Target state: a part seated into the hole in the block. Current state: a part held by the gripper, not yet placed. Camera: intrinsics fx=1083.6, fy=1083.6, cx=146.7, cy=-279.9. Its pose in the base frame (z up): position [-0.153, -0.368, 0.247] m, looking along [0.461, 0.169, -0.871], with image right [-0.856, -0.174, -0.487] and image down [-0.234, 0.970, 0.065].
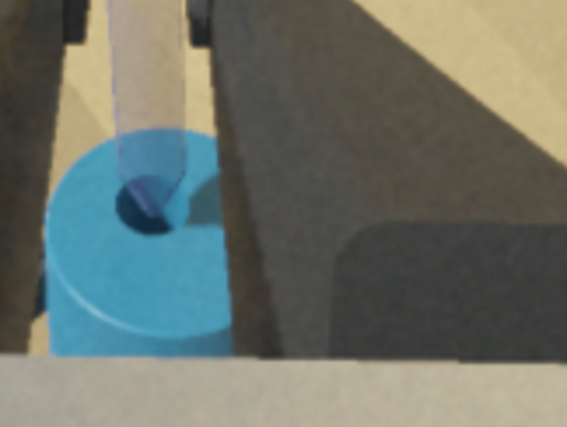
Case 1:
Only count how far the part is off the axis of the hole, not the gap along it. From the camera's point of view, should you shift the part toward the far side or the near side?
The far side

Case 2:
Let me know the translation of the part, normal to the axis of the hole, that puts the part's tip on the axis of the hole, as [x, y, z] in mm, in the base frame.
[2.6, -1.2, -3.9]

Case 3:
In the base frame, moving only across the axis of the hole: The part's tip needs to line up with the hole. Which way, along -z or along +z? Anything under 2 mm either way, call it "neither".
-z

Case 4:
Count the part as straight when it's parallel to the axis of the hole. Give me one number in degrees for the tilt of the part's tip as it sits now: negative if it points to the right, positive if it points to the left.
-3°

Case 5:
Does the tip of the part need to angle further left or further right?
Further left

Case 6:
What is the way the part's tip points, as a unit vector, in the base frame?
[-0.05, 0.94, -0.33]
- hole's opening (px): (152, 204)
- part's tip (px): (154, 209)
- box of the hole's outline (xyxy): [115, 174, 189, 236]
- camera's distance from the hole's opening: 18.3 cm
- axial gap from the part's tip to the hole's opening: 4.4 mm
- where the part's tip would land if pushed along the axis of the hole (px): (153, 230)
